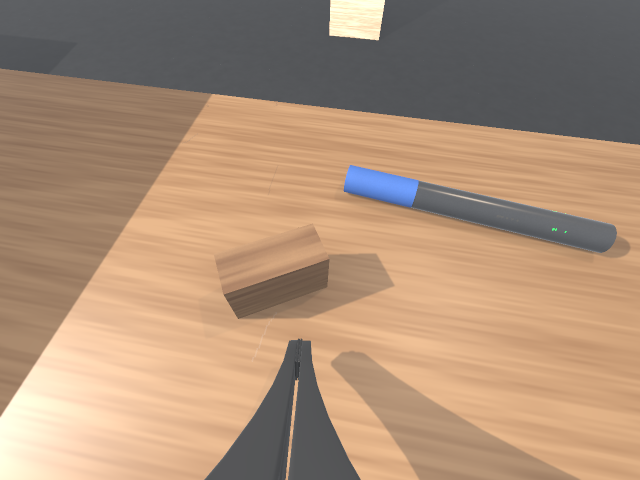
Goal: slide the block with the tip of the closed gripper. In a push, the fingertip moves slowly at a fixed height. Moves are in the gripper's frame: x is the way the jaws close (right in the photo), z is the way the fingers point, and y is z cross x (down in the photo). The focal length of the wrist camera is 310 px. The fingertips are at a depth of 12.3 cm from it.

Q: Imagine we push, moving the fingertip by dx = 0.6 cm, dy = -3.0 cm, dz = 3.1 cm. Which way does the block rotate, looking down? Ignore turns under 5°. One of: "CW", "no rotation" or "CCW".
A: CCW

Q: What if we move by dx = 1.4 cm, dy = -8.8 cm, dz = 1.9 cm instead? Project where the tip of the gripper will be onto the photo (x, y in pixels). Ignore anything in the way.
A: [336, 119]

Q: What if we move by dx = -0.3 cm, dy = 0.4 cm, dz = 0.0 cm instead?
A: [292, 357]
